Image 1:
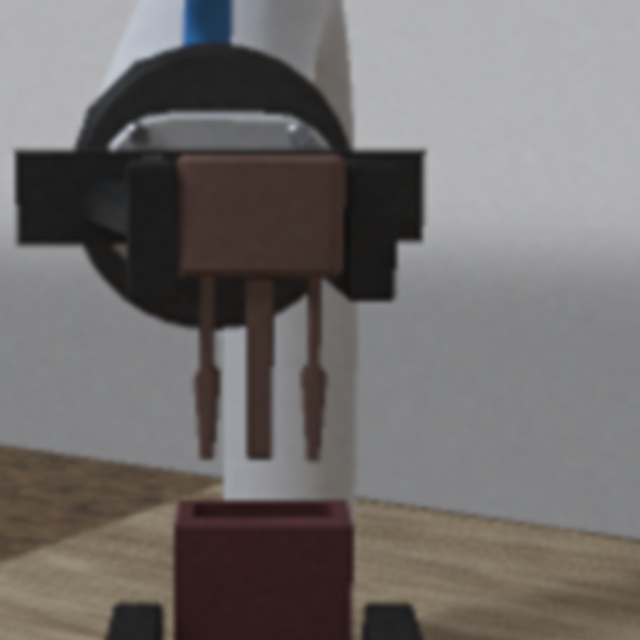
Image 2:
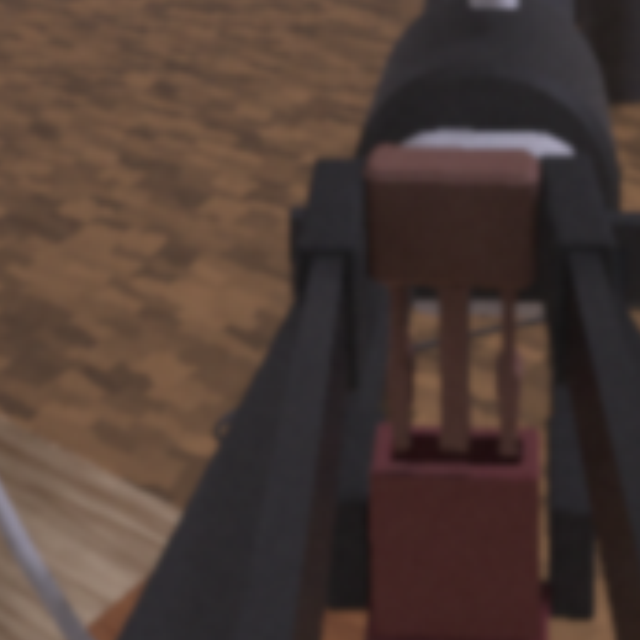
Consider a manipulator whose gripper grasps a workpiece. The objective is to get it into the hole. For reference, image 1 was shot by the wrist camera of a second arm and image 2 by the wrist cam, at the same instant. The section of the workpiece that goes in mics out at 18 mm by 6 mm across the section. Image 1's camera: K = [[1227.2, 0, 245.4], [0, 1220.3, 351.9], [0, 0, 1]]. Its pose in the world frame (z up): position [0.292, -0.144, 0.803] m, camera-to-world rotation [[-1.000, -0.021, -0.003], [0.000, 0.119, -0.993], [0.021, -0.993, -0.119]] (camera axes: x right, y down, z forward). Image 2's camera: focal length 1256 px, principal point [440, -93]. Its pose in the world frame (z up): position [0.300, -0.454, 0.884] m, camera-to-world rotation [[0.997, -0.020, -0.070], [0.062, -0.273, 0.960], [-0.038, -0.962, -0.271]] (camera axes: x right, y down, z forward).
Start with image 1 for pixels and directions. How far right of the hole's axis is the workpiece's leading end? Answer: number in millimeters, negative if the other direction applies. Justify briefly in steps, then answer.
Tip at [260, 456], hole at [263, 510]
Gap along the axis ≈ 6.0 mm
Pushed straight in, it lands at [260, 497]
Its miss has a component of 3.2 px left
Scale that way ≈ 7.36 px/mm
Offset = 3.2 / 7.36 = 0.4 mm
So: -0.4

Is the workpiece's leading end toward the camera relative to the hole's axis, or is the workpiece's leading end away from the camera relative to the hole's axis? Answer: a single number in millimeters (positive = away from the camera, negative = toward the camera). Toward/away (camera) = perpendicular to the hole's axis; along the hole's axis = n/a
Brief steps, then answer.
Image 1: tip at [260, 456], hole at [263, 510]
Image 2: tip at [456, 437], hole at [456, 449]
Let g be the gap along the axis, d the offset away from image 1's camera, and s the offset to the right in image 1
s ≈ -0.4 mm
In image 1 it looks 7.5 mm out along the axis: 0.95 g + 0.3 d = 7.5
In image 2 it looks 1.4 mm out along the axis: 0.81 g - 0.59 d + 0.04 s = 1.4
Solving: g = 6.0 mm, d = 5.9 mm
So: 5.9

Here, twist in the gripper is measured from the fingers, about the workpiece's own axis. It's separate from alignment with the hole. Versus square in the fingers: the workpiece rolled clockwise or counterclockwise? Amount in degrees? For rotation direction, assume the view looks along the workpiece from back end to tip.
Clockwise, 6°

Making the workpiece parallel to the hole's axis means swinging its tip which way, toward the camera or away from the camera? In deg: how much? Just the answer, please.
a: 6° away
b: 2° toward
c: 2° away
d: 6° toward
c

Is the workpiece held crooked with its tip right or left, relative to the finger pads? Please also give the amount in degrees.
0°
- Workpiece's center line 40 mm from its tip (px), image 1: [261, 163]
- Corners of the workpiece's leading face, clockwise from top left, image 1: [202, 450], [318, 451], [319, 461], [199, 460]
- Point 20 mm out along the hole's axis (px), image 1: [263, 364]
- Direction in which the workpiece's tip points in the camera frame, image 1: [0.00, 0.99, 0.14]
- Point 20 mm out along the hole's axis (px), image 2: [454, 320]
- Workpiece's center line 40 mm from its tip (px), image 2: [451, 167]
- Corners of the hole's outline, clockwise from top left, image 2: [392, 432], [523, 436], [523, 466], [387, 462]
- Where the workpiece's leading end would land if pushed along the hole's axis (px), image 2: [456, 476]

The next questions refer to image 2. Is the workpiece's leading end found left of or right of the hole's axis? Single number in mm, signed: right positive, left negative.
0.0

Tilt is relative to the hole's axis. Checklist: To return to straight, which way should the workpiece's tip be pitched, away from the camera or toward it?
The tip should be pitched 2° toward the camera.

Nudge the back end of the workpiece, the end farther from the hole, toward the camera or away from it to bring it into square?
Away from it
